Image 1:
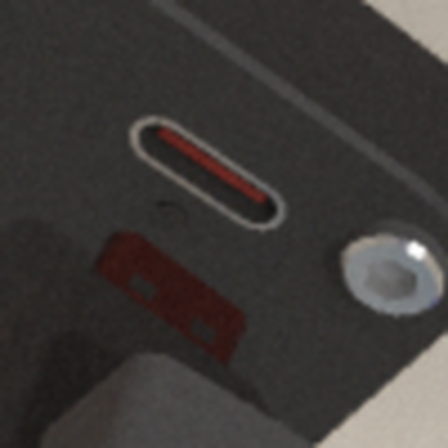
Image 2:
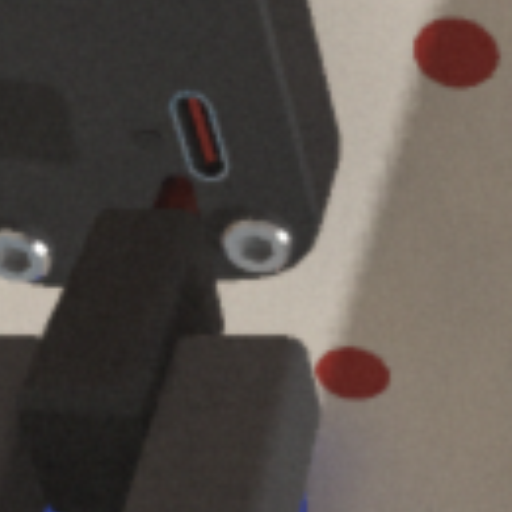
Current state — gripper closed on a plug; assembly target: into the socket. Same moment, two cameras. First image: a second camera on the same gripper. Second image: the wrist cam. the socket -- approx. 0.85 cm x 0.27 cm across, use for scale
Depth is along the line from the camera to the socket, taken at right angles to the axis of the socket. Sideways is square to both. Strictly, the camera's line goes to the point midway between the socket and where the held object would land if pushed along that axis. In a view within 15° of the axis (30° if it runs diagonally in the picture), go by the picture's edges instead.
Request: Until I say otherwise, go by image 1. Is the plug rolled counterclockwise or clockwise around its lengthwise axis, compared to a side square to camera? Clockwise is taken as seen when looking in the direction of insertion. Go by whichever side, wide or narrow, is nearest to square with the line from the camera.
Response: clockwise
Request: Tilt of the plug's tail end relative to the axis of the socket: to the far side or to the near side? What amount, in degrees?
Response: near side, 1°
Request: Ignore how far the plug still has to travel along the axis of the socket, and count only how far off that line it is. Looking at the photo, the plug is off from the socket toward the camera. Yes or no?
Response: Yes
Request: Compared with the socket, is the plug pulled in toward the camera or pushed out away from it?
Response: Pulled in
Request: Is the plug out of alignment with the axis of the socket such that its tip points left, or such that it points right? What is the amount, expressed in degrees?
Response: right, 2°
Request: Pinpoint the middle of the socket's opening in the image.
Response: (209,174)
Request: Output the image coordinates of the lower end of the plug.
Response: (179,281)
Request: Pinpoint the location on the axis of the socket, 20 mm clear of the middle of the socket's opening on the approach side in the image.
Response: (94,422)
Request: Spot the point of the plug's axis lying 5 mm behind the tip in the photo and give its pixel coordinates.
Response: (148,341)
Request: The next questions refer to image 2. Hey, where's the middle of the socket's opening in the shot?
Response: (200,136)
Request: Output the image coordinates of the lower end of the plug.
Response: (185,215)
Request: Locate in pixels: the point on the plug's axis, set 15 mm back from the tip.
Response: (135,342)
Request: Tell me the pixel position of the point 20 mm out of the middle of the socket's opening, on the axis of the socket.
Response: (135,300)
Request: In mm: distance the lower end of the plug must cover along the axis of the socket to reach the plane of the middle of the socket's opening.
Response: 9.4 mm
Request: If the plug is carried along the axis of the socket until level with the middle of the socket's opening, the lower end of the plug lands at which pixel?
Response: (212,142)
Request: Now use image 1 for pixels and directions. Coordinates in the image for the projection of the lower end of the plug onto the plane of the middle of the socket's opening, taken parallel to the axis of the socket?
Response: (228,172)
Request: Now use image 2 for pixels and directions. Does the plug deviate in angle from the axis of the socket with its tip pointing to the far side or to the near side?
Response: far side
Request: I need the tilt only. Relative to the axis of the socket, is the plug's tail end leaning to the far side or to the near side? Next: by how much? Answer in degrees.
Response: near side, 2°
